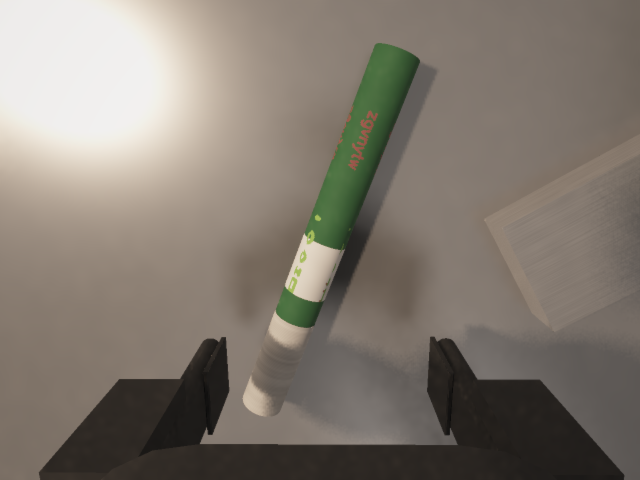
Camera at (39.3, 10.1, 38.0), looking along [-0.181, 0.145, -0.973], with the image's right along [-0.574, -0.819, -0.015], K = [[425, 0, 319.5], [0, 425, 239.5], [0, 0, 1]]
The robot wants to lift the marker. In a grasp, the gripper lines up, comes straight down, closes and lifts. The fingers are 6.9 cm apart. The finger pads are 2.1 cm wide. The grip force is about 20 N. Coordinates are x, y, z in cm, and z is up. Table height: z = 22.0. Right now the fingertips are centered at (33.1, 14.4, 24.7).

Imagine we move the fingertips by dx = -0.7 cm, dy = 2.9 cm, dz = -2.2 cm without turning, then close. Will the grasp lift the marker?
Yes.
